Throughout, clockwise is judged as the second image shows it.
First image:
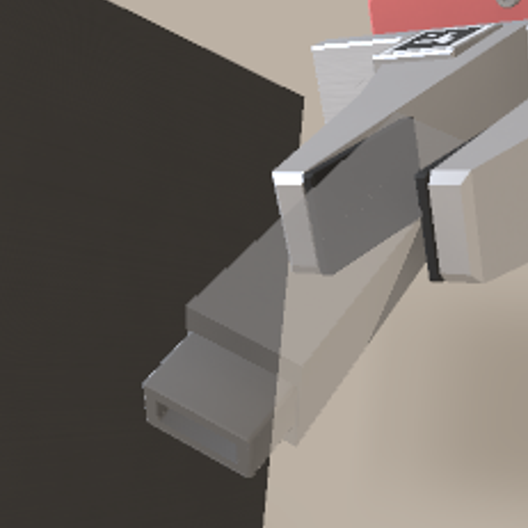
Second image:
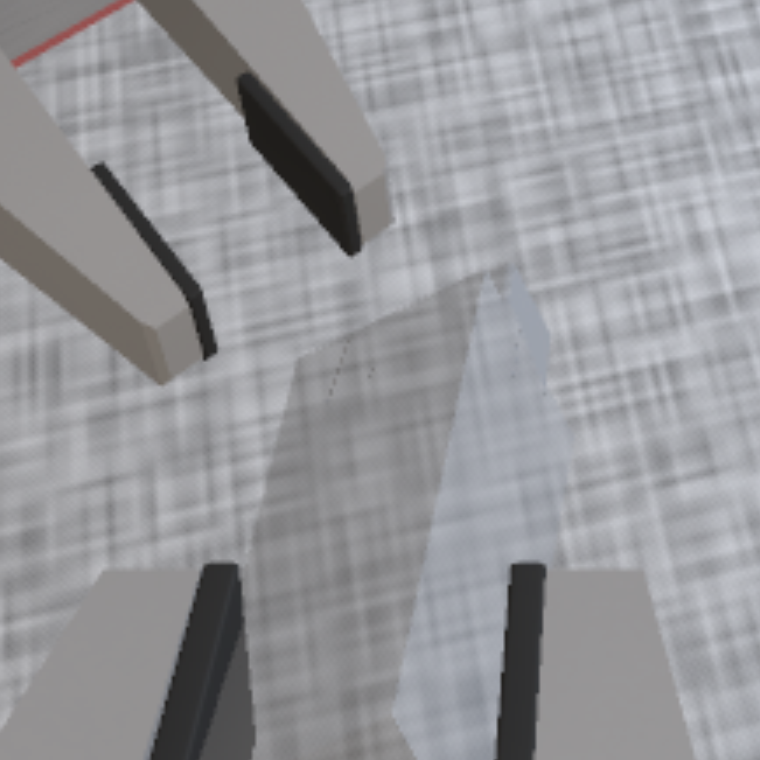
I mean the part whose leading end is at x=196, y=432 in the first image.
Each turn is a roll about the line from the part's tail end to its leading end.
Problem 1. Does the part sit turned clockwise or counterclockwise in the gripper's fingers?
counterclockwise
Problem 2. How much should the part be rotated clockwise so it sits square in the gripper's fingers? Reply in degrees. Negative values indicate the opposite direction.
26
